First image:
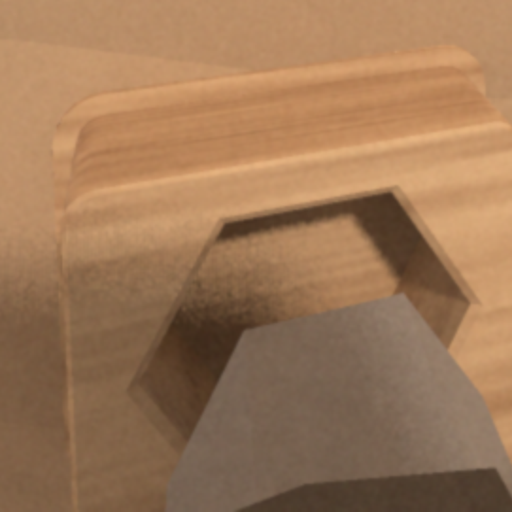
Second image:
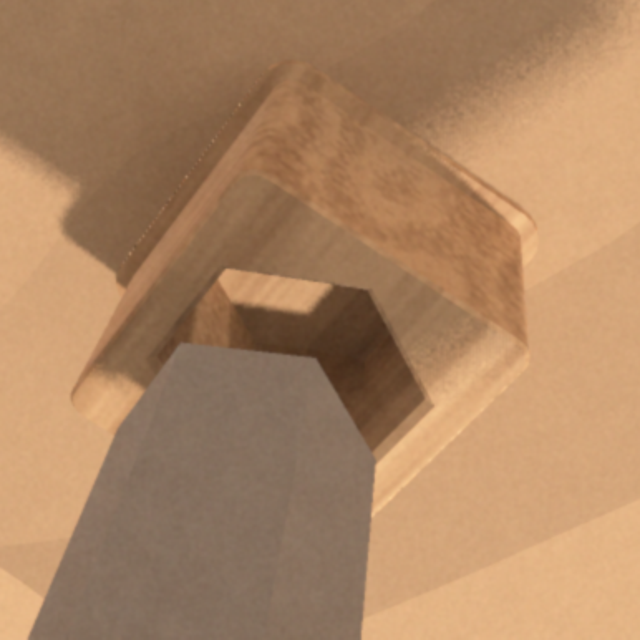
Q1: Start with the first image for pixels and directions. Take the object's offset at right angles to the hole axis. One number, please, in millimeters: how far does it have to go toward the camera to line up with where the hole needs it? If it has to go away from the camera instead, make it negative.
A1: +2.6 mm
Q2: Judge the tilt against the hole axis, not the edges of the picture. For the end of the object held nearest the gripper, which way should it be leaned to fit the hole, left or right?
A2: right
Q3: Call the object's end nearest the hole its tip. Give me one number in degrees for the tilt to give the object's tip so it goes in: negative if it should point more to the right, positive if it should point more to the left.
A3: +2°
